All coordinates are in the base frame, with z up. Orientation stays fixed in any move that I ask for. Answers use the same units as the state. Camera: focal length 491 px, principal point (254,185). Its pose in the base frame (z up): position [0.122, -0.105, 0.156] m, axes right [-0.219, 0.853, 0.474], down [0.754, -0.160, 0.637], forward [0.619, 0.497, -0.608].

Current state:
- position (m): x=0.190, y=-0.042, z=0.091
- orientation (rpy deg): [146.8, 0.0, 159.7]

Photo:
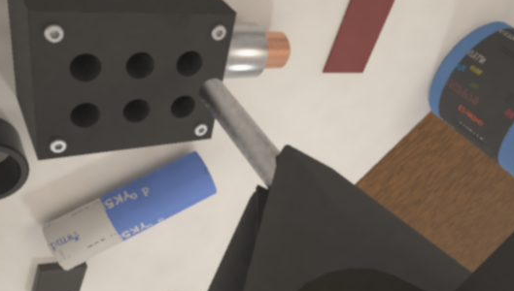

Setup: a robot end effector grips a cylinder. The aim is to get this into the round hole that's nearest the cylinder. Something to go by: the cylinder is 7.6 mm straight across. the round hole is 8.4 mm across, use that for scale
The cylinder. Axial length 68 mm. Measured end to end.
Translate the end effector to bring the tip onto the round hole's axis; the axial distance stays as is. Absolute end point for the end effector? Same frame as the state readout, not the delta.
x=0.190, y=-0.042, z=0.091
